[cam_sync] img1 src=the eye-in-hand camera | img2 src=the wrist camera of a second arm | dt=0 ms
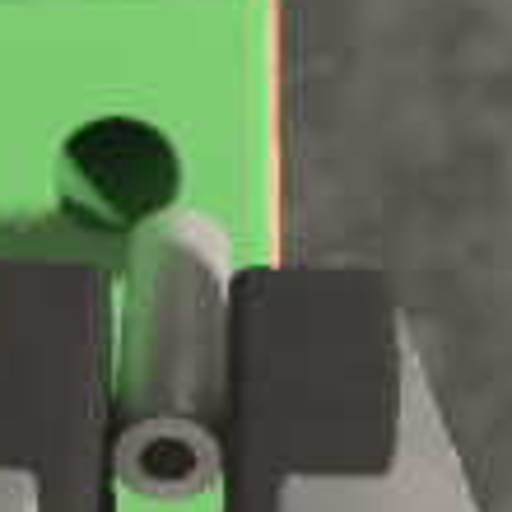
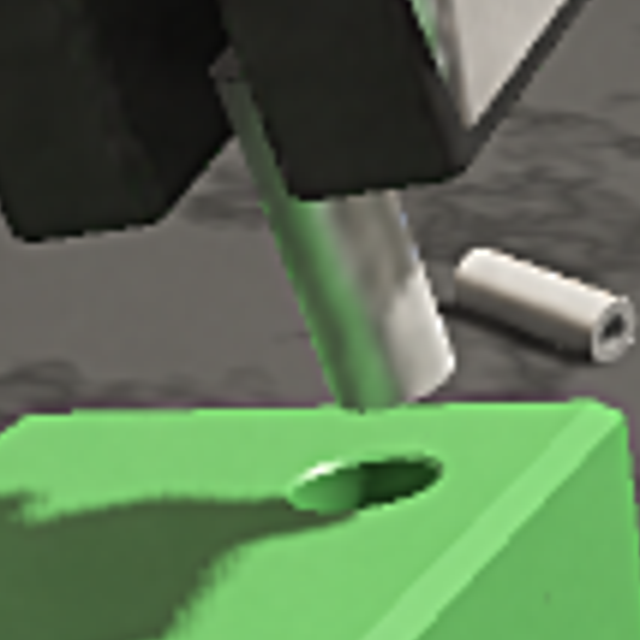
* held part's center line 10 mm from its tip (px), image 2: [331, 205]
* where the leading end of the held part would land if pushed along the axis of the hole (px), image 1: [174, 208]
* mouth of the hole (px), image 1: [115, 177]
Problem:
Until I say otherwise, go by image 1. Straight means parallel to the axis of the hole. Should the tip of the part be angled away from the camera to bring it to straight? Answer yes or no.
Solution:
yes
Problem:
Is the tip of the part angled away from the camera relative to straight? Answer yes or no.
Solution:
no
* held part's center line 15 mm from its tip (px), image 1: [170, 416]
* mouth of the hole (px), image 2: [363, 481]
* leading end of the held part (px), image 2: [393, 379]
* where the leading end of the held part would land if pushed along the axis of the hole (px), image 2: [411, 496]
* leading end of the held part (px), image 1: [178, 250]
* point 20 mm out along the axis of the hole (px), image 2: [302, 108]
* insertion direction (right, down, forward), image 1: [-0.05, -0.23, 0.97]
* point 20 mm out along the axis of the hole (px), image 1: [121, 319]
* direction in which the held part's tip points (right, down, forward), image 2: [0.37, 0.77, 0.51]
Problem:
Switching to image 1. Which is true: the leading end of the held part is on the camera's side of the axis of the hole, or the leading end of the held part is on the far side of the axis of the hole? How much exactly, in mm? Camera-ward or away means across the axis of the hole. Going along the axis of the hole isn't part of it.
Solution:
far side, 2 mm
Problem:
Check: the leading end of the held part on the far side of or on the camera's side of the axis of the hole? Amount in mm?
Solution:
far side, 2 mm
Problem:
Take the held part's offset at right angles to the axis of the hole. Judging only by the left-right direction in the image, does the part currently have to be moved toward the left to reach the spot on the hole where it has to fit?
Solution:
Yes
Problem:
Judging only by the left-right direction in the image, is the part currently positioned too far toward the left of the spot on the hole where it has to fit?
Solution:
No
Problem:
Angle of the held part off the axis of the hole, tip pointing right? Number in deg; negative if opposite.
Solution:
5
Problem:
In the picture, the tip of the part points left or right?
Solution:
right
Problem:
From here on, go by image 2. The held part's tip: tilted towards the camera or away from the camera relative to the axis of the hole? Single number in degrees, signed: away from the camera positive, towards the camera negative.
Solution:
9
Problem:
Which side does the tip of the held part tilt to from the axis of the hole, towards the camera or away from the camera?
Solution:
away
